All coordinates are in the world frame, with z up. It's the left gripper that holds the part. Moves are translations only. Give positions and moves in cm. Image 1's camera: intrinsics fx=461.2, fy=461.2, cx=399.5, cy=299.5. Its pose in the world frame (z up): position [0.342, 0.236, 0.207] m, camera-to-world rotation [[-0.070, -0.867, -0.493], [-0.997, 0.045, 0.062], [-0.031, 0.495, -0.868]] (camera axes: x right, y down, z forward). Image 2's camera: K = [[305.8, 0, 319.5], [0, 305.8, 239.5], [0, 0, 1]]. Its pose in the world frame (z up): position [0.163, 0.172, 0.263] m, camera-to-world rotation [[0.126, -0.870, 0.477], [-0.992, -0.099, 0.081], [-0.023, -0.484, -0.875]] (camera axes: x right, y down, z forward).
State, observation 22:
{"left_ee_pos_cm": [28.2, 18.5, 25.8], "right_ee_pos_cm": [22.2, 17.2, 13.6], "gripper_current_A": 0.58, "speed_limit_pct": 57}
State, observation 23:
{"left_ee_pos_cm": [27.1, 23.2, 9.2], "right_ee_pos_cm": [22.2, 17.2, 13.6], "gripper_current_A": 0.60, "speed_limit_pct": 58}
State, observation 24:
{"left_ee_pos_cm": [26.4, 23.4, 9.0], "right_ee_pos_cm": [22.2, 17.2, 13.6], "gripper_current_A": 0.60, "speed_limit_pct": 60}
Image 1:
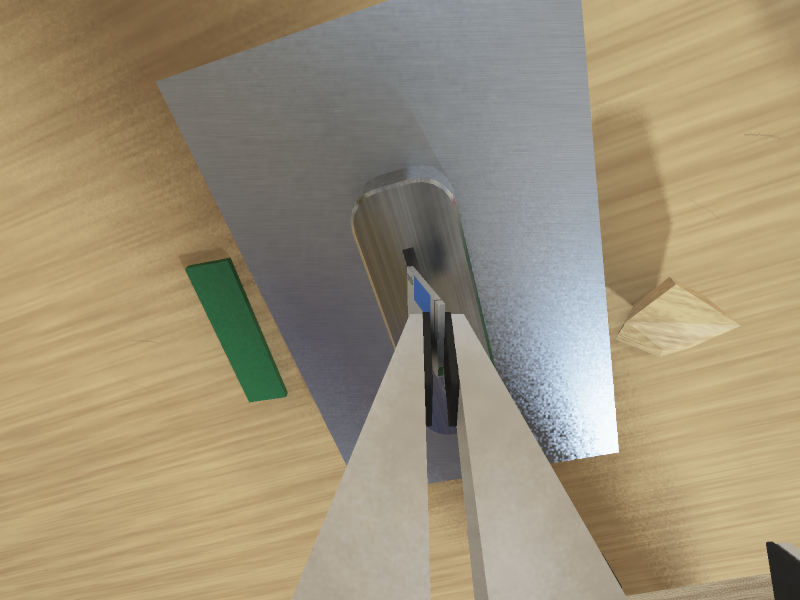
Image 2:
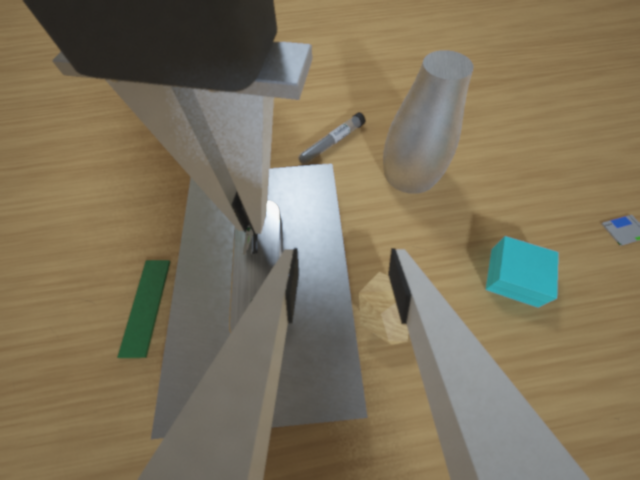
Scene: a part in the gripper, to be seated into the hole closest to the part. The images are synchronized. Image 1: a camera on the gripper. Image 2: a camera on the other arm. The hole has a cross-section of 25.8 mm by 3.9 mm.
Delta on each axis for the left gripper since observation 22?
[-1.8, 4.9, -16.8]
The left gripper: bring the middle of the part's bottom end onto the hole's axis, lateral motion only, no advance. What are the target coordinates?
[26.9, 23.1, 9.0]
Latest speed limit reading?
60%
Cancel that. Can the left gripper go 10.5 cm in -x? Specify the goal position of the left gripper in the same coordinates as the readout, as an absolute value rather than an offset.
[15.9, 23.4, 9.0]
